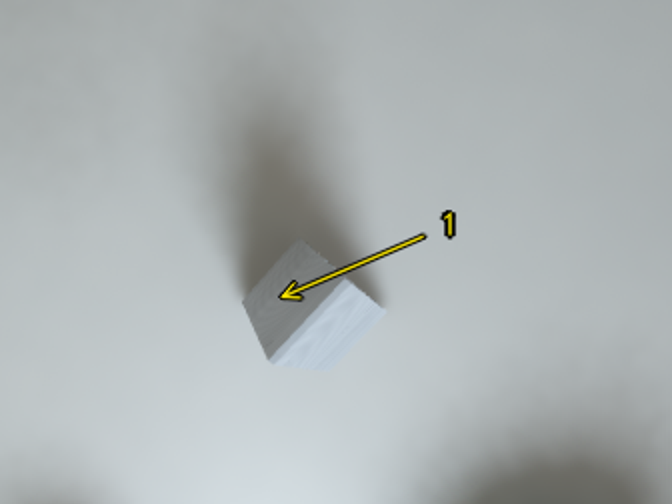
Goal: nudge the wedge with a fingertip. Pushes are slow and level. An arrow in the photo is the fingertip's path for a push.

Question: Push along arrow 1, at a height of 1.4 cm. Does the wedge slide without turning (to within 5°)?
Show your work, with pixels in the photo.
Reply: The push goes from [423, 236] to [282, 296].
In the photo, it goes mostly left.
The center of mass is at [313, 311].
The push's line passes above the center of mass.
Pushing left, above the center of mass, turns it counterclockwise.
Answer: No
